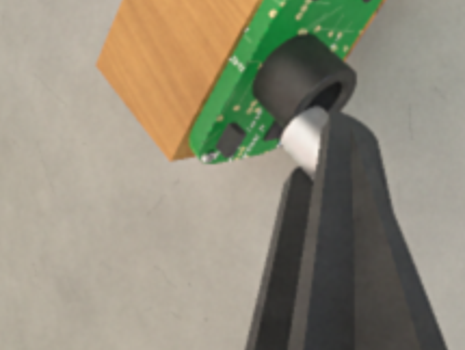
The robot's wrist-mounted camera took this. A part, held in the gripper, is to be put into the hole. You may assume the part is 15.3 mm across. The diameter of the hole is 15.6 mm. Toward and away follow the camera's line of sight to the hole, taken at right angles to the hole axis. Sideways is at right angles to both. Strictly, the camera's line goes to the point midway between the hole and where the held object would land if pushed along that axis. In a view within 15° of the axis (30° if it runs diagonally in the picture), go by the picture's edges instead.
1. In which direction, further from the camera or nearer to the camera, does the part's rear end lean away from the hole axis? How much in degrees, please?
nearer, 2 degrees
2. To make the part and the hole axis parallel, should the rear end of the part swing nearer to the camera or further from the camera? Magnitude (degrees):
further, 2 degrees
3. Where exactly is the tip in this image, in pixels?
(302, 127)
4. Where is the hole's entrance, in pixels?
(324, 105)
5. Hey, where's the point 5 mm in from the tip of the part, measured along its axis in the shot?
(314, 139)
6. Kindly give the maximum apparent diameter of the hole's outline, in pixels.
55 px
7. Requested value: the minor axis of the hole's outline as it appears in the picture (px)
21 px
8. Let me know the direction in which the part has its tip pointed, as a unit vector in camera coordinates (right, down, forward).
[-0.60, -0.69, 0.40]
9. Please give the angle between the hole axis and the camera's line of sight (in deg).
67 degrees
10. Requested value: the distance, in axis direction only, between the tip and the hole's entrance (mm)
0 mm
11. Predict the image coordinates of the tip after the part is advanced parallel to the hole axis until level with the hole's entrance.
(301, 126)
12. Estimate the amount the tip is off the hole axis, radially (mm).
9 mm
